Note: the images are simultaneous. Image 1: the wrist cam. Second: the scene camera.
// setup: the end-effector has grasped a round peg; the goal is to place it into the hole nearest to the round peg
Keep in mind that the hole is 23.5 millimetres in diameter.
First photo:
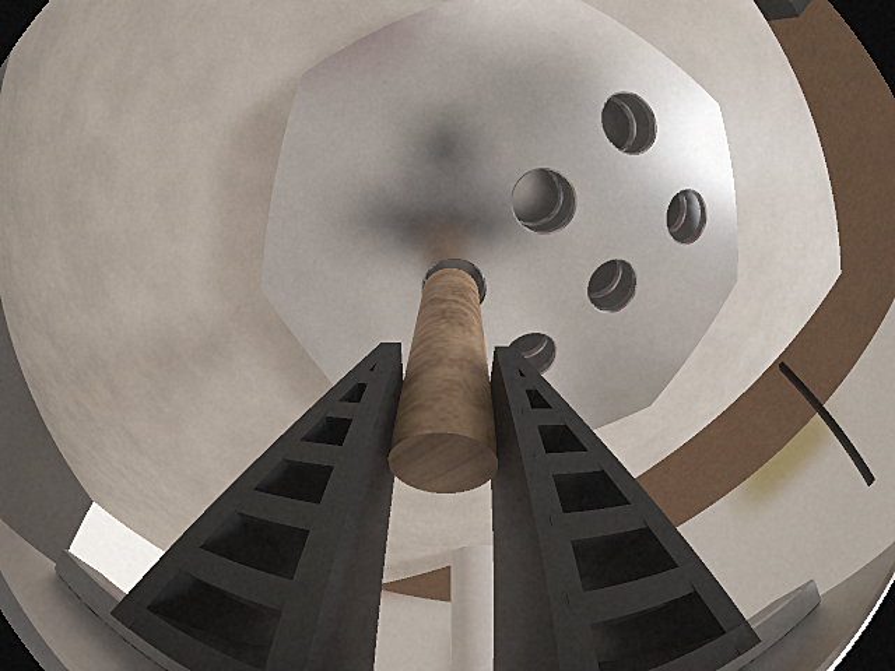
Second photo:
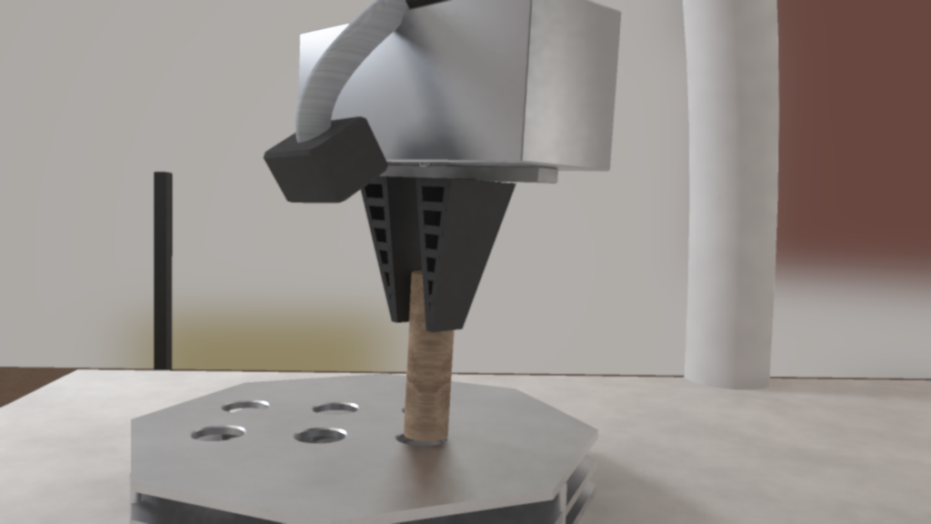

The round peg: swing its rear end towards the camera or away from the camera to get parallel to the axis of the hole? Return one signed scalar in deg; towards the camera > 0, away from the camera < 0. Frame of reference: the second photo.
-1.3

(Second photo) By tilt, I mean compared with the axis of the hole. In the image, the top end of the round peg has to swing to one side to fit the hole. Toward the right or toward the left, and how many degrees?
Toward the left, 1.6°

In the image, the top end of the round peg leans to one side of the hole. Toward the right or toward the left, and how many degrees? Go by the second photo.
Toward the right, 1.6°
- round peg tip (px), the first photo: (450, 293)
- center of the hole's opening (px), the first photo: (454, 289)
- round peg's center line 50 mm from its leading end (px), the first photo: (446, 381)
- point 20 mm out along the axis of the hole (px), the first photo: (455, 314)
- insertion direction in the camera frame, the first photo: [0.01, -0.54, 0.84]
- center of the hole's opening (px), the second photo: (421, 437)
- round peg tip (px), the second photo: (425, 434)
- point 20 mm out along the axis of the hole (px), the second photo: (423, 395)
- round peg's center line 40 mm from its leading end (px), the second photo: (430, 349)
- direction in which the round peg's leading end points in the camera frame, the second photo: [-0.06, 0.99, 0.09]
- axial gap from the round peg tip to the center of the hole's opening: 2 mm
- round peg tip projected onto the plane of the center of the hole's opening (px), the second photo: (425, 437)
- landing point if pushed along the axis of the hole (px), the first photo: (450, 292)
